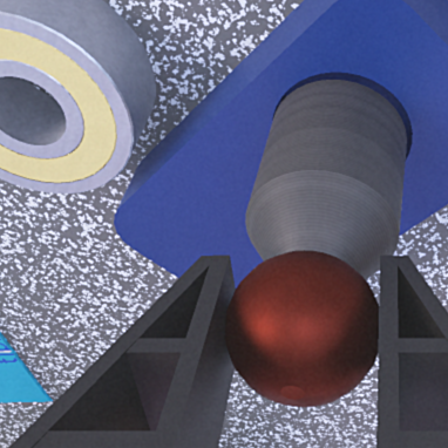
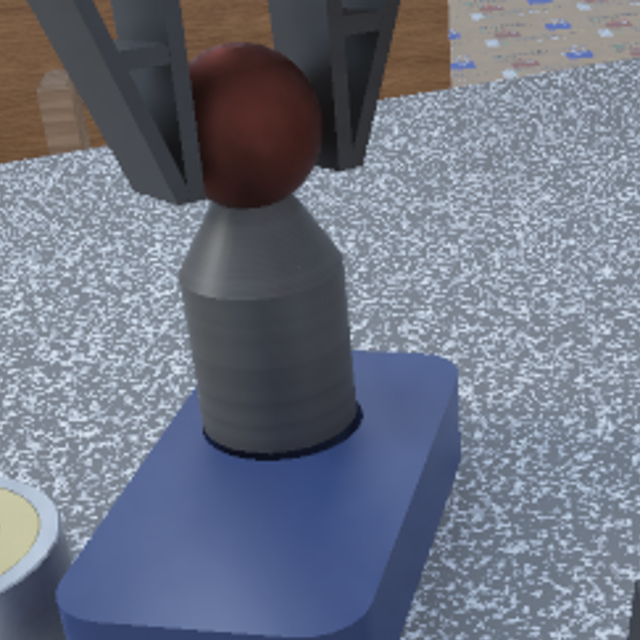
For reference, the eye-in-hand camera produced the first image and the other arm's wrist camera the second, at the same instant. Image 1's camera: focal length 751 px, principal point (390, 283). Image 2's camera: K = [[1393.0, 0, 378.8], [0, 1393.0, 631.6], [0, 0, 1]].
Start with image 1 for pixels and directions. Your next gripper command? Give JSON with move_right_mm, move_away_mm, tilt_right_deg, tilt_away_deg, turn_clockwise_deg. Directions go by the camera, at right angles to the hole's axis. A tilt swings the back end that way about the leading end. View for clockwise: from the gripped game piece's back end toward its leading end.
{"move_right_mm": 0.4, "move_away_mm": -0.1, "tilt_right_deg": 0, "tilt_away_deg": 0, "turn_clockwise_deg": 0}
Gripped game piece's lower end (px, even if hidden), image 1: (339, 137)
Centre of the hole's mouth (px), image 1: (342, 134)
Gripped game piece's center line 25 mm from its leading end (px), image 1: (321, 233)
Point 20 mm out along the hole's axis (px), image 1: (329, 208)
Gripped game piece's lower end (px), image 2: (280, 416)
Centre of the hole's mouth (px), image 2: (282, 420)
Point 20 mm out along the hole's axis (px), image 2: (267, 298)
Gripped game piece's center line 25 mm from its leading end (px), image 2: (260, 261)
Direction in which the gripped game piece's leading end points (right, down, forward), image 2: [0.07, 0.80, 0.60]
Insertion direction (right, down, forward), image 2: [0.07, 0.80, 0.59]
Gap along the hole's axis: 0.8 mm
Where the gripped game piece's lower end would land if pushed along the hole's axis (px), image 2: (280, 421)
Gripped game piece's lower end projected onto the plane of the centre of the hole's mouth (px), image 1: (340, 134)
